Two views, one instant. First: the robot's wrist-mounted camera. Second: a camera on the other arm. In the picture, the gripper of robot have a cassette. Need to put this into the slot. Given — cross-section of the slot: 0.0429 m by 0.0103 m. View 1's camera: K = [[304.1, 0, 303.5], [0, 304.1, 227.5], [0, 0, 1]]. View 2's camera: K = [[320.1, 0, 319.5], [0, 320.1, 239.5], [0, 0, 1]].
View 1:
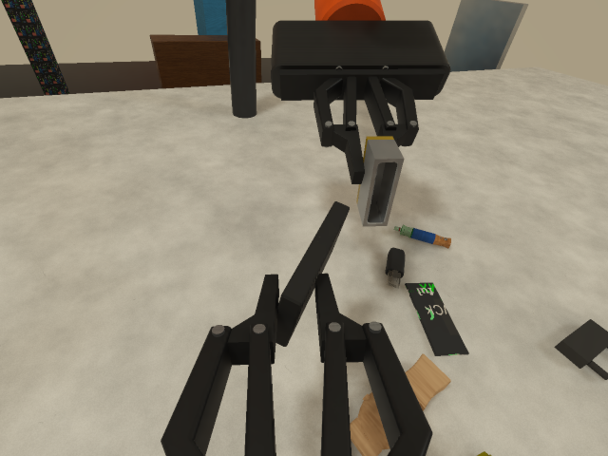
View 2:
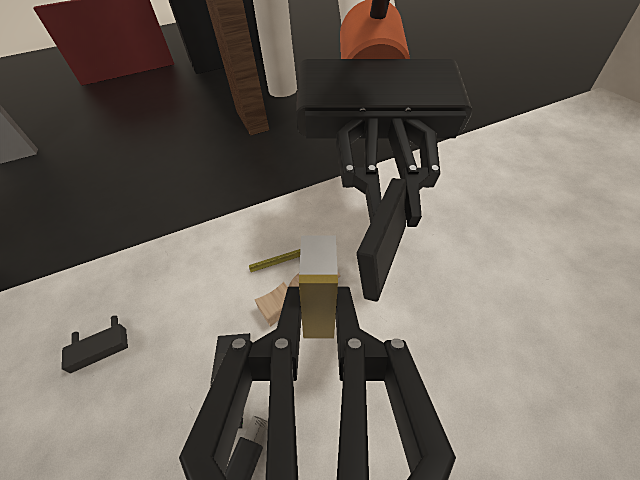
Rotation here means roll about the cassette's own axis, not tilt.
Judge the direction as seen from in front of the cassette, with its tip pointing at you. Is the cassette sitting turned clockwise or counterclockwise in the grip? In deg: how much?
12° counterclockwise
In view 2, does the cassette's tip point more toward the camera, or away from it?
Toward
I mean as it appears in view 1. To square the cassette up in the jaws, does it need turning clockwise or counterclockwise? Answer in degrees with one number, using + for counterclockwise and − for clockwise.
12
